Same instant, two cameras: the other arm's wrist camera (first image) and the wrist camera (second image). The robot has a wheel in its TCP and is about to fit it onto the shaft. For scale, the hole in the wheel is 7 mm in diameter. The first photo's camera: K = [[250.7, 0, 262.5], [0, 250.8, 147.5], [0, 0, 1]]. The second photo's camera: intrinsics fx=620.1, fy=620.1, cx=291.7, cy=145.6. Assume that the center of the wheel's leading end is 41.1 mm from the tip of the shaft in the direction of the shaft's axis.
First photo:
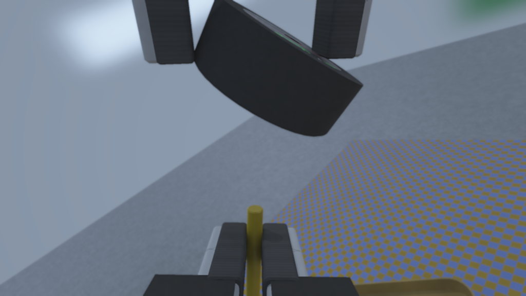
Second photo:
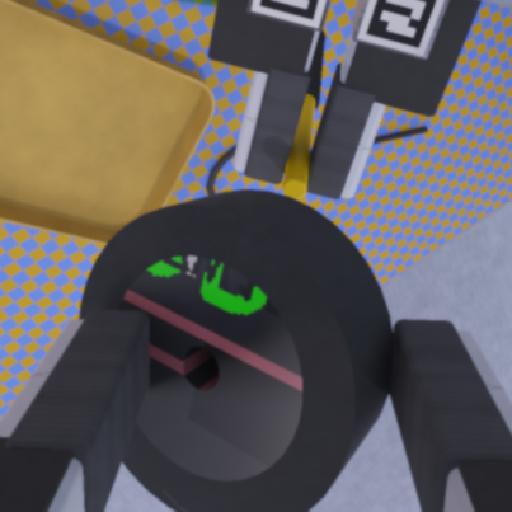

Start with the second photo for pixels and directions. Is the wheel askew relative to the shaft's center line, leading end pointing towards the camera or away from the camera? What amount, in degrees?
away, 17 deg
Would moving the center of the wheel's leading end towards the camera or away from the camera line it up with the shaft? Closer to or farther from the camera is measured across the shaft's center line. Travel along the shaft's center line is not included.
towards
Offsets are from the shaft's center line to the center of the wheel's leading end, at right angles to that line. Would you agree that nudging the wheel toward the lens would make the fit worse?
No
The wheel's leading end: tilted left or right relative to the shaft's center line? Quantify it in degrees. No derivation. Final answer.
right, 25 deg
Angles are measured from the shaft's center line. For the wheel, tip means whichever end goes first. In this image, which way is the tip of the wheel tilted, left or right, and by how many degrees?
Right, 25 degrees
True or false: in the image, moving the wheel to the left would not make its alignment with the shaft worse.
False
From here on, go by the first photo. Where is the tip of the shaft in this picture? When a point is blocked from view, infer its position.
(255, 208)
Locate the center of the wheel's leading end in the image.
(264, 91)
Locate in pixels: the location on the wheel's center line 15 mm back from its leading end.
(287, 50)
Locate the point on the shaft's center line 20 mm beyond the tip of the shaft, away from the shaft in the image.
(256, 155)
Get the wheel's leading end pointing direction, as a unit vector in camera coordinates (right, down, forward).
[-0.48, 0.76, 0.44]
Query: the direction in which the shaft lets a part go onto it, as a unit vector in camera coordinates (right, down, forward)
[-0.03, 0.96, 0.27]
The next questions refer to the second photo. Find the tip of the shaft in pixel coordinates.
(294, 189)
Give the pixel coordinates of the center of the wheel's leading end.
(259, 328)
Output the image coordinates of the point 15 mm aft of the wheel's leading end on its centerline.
(213, 359)
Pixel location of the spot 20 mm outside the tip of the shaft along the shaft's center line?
(287, 238)
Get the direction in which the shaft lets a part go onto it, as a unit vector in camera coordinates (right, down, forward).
[0.07, -0.43, 0.90]
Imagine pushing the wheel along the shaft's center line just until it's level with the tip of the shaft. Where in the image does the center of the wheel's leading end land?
(280, 208)
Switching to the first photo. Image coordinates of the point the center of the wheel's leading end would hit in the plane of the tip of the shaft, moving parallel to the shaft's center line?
(260, 200)
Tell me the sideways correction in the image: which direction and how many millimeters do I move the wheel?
Left, 2 mm
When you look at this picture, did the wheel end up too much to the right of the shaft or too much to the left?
right
